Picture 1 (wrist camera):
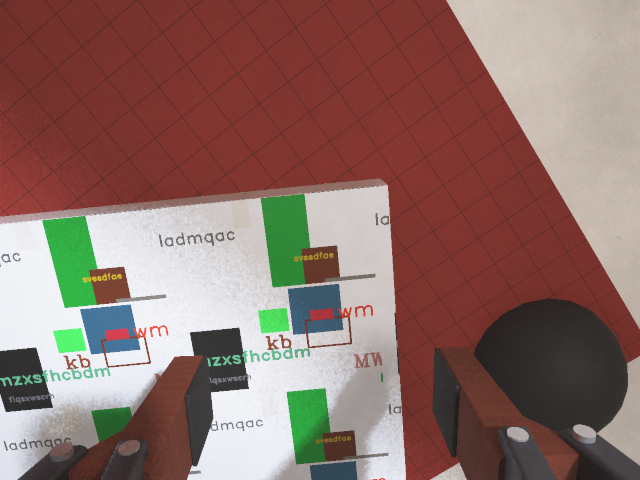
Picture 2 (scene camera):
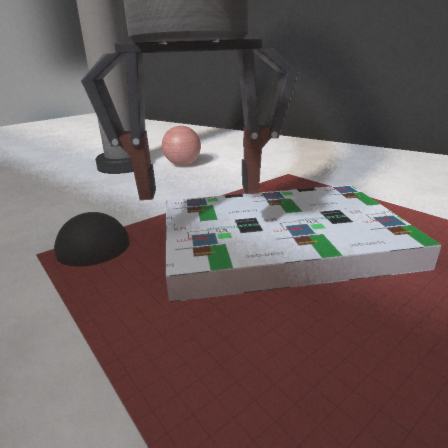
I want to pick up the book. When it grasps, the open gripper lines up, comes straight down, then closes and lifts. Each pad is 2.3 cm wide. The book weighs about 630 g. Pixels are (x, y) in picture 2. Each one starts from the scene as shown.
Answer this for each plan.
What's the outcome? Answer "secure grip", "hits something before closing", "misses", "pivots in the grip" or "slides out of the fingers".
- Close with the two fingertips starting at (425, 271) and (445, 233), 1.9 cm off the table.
slides out of the fingers
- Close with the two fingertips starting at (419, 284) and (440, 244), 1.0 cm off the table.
slides out of the fingers
